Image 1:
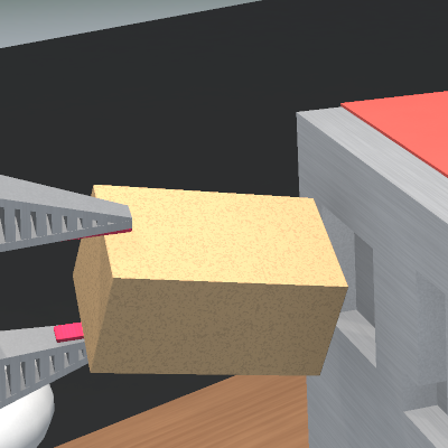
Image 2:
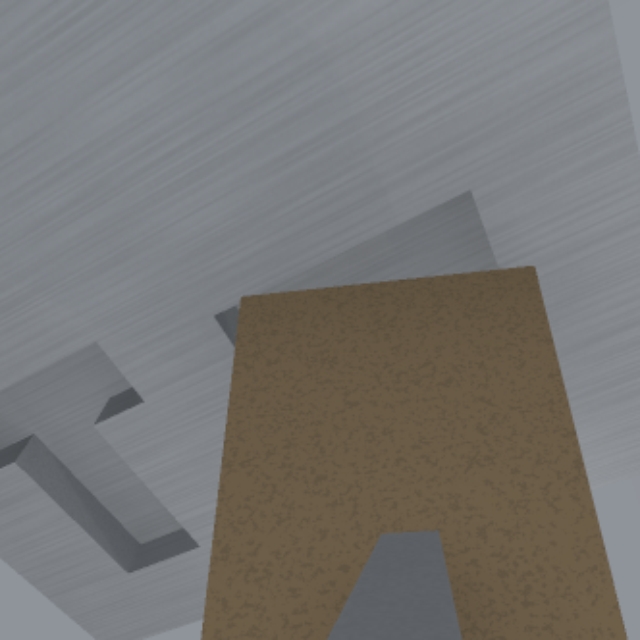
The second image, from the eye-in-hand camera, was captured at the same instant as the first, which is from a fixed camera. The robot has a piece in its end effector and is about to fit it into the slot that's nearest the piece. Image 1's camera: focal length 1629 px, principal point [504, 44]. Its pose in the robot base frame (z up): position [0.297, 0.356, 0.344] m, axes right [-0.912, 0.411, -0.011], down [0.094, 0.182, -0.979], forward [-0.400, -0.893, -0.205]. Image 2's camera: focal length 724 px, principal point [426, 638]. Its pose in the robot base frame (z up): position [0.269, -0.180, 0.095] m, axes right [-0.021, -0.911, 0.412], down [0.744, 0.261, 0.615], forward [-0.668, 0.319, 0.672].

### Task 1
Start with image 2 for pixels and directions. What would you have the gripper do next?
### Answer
Tilt the piece's tail end 6° to the left and 9° nearer to the camera, pivoting on its leading end. Turn it 20° anticlockwise, as seen from its tail end. Move the piece 2.9 mm to the left and 2.2 mm further from the camera. Then push it straight in.
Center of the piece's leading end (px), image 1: [316, 285]
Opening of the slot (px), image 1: [348, 283]
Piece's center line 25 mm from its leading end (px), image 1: [245, 282]
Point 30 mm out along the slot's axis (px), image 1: [261, 297]
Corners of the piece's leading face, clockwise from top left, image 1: [313, 198], [348, 286], [320, 376], [288, 283]
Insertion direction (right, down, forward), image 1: [0.91, -0.09, 0.40]
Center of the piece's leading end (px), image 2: [398, 373]
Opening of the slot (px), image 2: [385, 357]
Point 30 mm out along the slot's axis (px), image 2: [374, 442]
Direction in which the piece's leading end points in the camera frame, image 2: [-0.06, -0.85, 0.53]
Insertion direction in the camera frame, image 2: [0.02, -0.74, 0.67]
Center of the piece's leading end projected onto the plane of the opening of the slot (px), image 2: [400, 348]
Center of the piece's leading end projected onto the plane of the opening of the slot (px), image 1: [344, 280]
